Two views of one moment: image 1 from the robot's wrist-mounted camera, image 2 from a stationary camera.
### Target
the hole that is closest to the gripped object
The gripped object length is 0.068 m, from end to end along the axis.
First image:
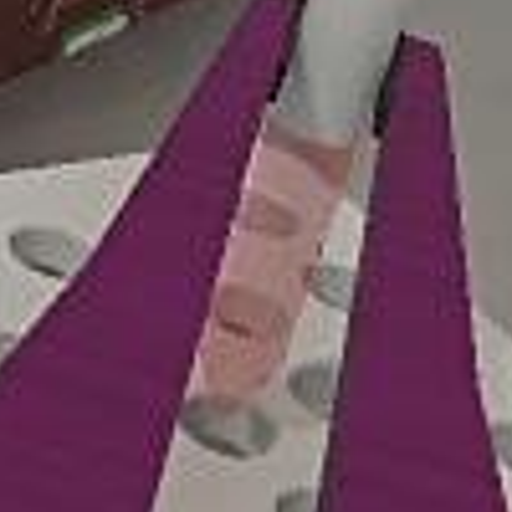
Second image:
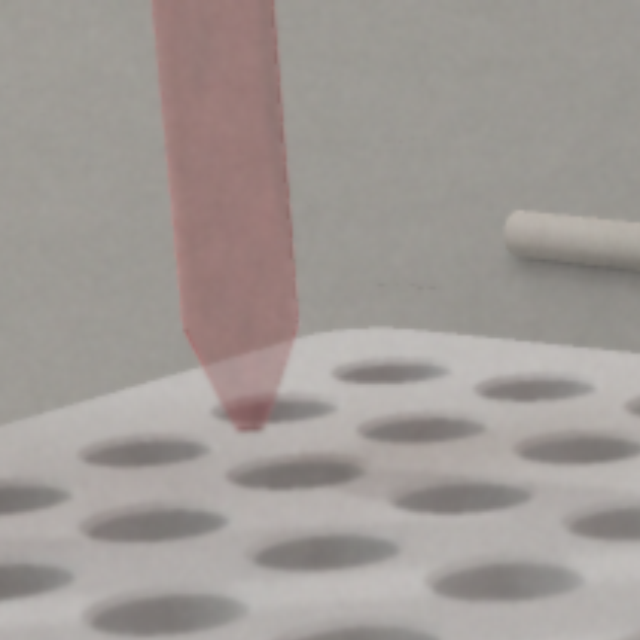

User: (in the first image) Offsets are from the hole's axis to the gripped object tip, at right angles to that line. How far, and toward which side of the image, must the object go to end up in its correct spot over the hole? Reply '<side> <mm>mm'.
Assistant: right 1.0mm
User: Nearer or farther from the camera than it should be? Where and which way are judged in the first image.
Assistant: nearer
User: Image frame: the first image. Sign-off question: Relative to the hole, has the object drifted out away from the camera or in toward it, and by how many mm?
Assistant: In toward the camera, 3.4 mm
